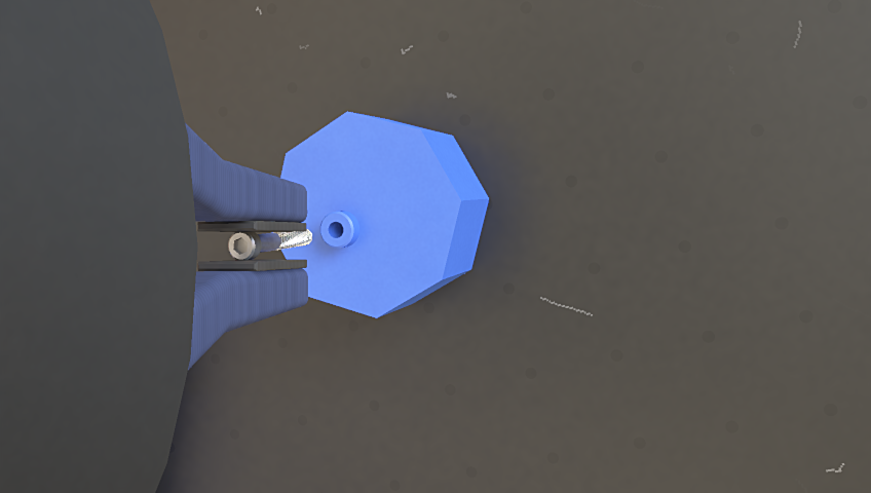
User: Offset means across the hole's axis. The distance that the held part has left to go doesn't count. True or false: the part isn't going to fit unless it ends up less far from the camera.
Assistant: False
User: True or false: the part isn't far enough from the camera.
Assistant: True
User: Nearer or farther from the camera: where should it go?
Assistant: farther
